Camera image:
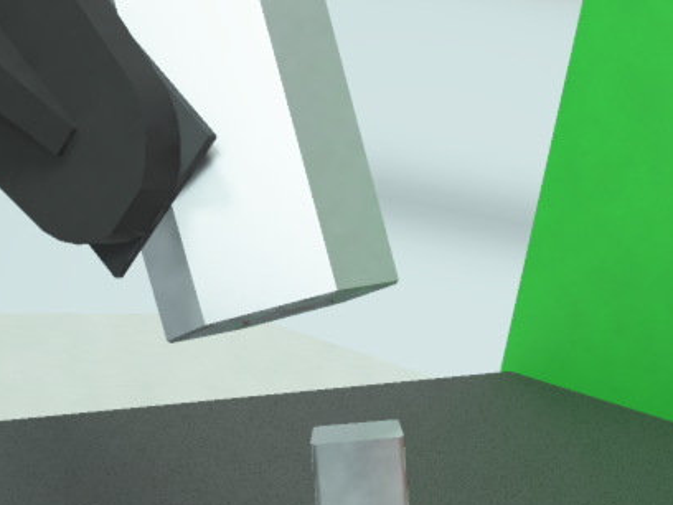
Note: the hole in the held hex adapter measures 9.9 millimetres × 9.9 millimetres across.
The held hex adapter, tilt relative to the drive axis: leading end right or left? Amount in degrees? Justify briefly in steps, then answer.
Leading end at (284, 313)
20 mm back along its center line: (228, 110)
If it were straight, that would be at (263, 100)
The difference has a component of 36.5 px left
At about 10.66 px/mm, that's 36.5 / 10.66 = 3.4 mm
Its tail end leans asin(3.4 / 20) = 10° that way, so its leading end points right
Answer: Right, 10 degrees
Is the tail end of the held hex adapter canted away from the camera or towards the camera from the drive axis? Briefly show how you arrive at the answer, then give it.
If it were straight, the held hex adapter would be seen about 87° from end-on
It's seen about 93° from end-on
Its tail end leans 93 - 87 = 6° away from the camera, so its leading end points towards the camera
Answer: Away
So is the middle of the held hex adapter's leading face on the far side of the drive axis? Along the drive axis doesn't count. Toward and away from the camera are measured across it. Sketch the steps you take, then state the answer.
Leading end at (284, 313), drive at (356, 431)
Gap along the axis ≈ 13.4 mm
Pushed straight on, it lands at (297, 447)
Its miss has a component of 9.9 px towards the camera
Scale that way ≈ 1.98 px/mm
Offset = 9.9 / 1.98 = 5.0 mm
Answer: No
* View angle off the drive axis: 79 degrees
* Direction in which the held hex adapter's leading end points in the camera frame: [0.25, 0.96, 0.08]
